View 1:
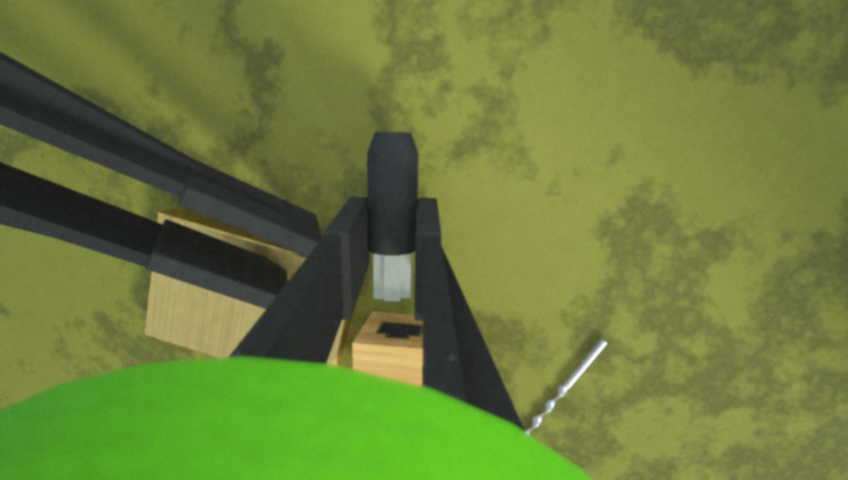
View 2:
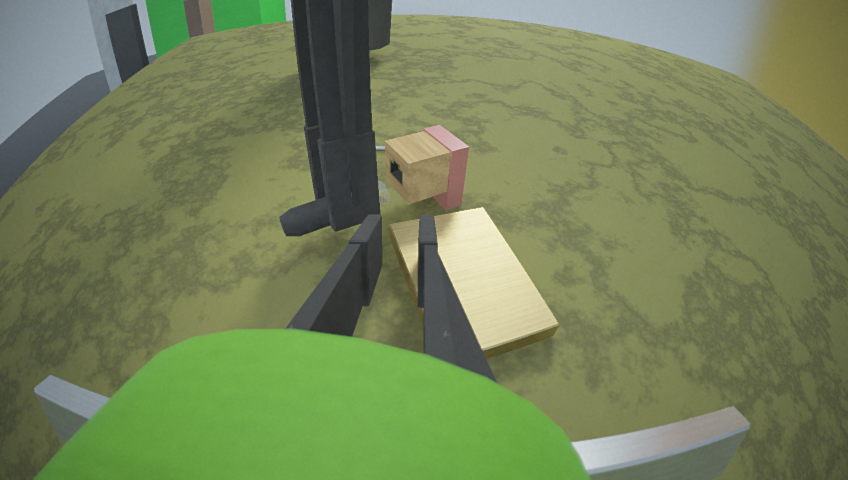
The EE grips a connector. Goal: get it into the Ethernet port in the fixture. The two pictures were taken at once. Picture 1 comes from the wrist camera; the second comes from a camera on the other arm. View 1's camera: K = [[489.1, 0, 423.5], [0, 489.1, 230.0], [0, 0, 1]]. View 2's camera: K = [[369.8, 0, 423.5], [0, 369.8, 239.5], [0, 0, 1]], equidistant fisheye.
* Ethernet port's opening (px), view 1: (400, 329)
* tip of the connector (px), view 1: (391, 295)
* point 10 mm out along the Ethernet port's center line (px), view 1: (401, 299)
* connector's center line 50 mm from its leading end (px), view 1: (393, 137)
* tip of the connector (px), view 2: (384, 192)
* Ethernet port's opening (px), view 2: (396, 172)
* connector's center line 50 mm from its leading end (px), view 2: (285, 225)
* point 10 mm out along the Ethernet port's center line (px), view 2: (377, 177)
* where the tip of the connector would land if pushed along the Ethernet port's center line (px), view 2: (400, 187)
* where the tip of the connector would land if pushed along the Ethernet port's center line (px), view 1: (391, 320)
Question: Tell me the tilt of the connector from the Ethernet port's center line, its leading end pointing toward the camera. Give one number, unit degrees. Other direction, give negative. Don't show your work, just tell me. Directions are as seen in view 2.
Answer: 0
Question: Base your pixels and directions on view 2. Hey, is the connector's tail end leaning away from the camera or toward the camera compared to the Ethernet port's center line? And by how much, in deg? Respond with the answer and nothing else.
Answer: 0°
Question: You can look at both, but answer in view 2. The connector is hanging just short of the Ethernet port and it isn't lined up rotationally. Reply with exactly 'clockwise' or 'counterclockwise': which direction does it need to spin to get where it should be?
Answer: clockwise
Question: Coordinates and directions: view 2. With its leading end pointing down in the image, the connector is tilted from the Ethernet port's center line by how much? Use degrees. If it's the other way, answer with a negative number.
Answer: 0
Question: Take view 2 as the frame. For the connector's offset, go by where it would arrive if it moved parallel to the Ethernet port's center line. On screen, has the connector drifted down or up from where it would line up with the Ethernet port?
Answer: Down
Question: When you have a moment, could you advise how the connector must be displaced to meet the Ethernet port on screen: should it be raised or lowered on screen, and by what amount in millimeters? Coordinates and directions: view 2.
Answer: Raised, 8 mm
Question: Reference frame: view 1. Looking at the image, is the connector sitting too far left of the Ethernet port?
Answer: Yes
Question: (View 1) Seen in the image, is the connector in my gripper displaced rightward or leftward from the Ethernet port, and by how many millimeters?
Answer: Leftward, 3 mm
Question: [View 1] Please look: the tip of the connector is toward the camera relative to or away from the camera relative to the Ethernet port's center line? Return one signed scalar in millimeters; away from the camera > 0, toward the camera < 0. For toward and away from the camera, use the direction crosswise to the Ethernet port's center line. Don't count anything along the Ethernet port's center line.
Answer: 7
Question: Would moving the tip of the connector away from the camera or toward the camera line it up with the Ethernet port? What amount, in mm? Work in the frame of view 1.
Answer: toward, 7 mm
